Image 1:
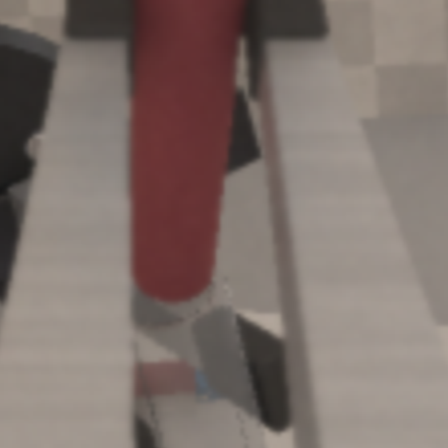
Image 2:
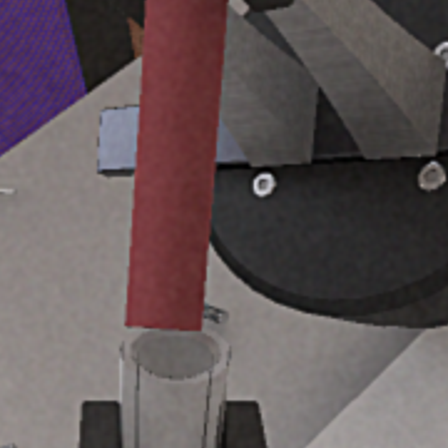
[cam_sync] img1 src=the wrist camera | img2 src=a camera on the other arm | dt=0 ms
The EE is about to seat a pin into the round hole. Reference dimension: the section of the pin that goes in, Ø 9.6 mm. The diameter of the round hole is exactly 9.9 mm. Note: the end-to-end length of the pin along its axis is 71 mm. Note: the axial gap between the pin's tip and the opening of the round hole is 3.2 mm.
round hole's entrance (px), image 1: [164, 294]
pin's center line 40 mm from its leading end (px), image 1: [187, 23]
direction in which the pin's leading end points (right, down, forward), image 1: [0.02, 0.70, 0.72]
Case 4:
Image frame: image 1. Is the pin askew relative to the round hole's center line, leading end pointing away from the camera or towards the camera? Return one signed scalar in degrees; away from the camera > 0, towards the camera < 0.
32
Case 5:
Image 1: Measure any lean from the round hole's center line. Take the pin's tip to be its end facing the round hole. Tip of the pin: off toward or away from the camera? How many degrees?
Away, 32°
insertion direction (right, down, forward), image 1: [0.24, 0.94, 0.25]
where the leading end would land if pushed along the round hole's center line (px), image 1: [177, 288]
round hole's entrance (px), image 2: [175, 350]
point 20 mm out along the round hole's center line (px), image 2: [184, 199]
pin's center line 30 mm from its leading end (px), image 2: [181, 74]
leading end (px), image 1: [171, 263]
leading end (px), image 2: [163, 328]
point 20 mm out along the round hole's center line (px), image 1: [122, 132]
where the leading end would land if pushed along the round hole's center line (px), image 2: [162, 350]
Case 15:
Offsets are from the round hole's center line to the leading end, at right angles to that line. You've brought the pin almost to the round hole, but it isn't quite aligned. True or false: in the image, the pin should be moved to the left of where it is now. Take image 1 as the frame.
True
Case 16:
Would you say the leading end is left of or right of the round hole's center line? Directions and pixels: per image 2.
left
